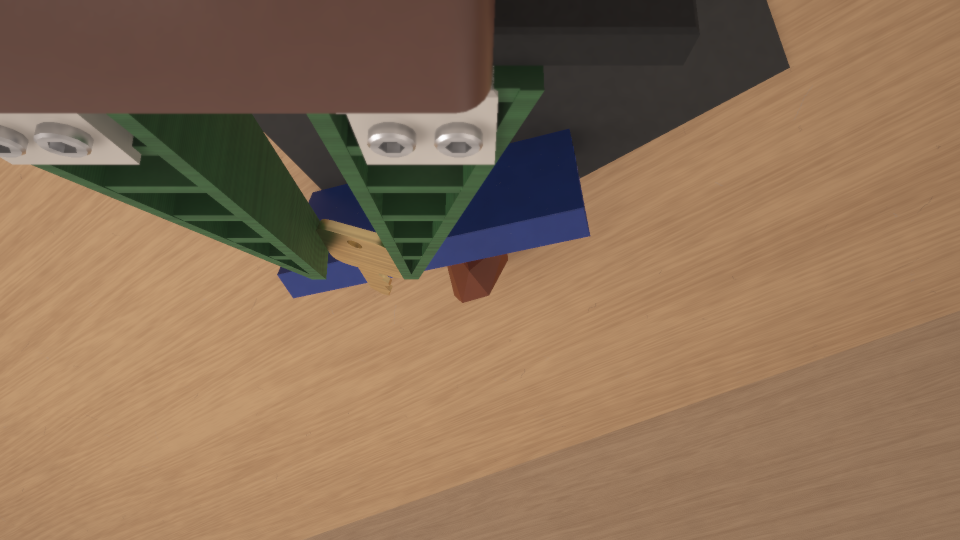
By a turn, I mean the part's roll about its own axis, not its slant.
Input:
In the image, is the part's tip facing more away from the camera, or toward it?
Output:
Away

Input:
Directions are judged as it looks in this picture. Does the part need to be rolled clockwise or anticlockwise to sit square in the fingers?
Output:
Anticlockwise
